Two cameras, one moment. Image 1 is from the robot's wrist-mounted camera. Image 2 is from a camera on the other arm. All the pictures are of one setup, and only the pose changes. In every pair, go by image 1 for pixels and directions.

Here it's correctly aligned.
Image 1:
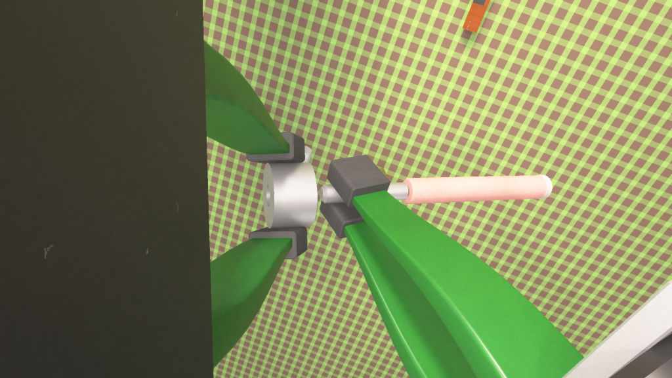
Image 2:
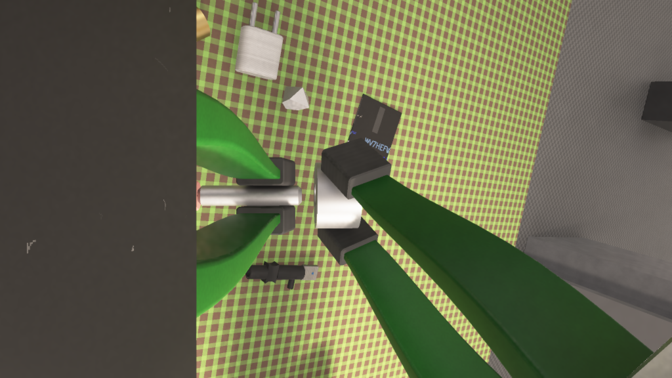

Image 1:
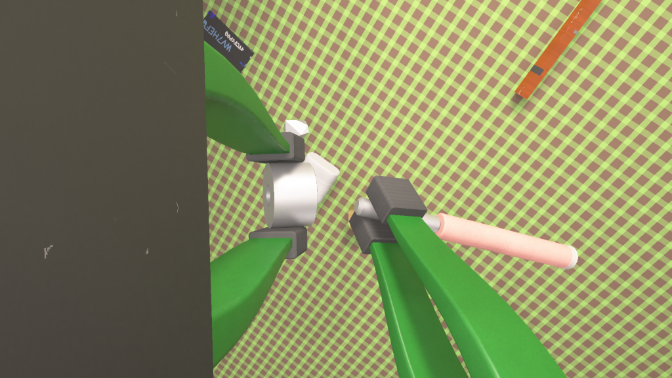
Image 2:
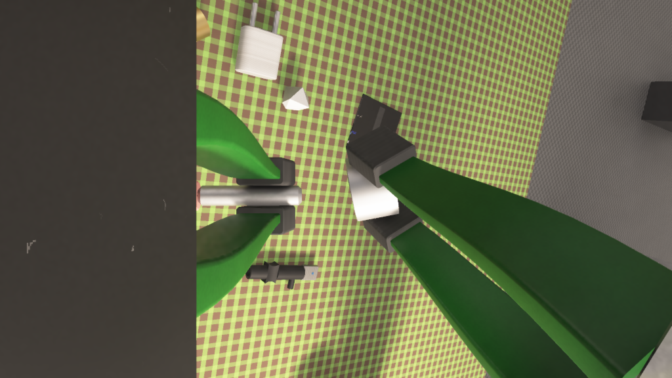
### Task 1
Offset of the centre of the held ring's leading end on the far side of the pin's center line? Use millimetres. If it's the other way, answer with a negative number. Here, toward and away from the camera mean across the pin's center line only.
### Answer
3.4
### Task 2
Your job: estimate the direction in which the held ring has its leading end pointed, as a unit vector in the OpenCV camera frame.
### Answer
[0.95, -0.03, 0.32]
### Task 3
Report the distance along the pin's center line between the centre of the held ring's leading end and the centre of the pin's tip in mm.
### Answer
20.3 mm

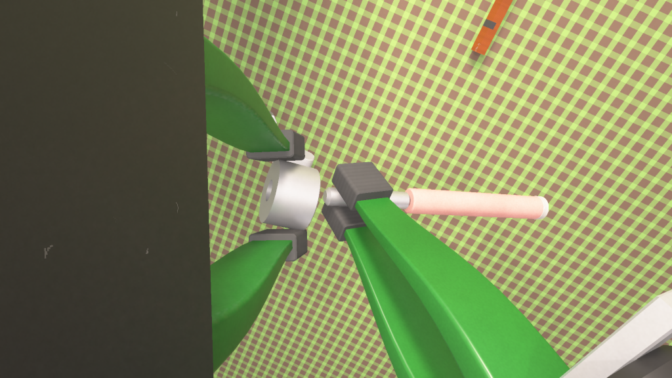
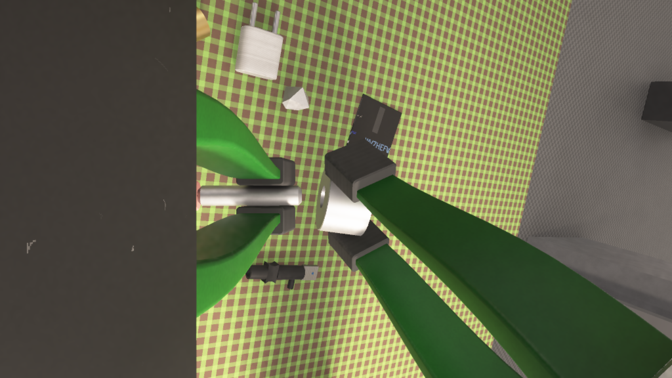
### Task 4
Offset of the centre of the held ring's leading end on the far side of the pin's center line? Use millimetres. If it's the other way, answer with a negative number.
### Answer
-2.9
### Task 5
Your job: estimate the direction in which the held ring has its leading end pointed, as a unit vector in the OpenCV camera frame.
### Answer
[0.91, 0.23, 0.35]
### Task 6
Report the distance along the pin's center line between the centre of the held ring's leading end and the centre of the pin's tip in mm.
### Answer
8.0 mm

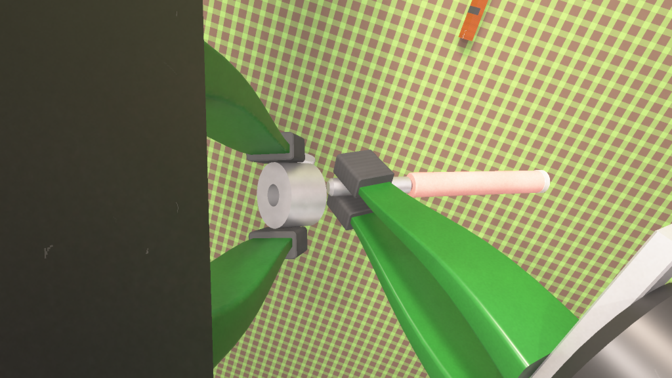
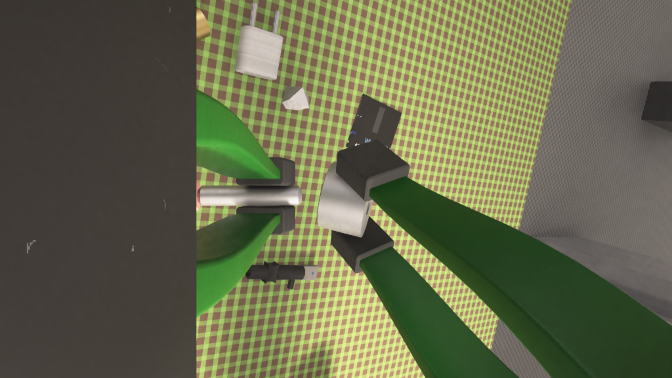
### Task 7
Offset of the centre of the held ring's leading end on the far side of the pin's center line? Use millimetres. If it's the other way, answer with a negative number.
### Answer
-2.6
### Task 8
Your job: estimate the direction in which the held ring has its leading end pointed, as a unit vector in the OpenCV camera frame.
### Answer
[0.77, -0.01, 0.63]
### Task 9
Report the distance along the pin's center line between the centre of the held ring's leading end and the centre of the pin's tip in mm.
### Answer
9.8 mm
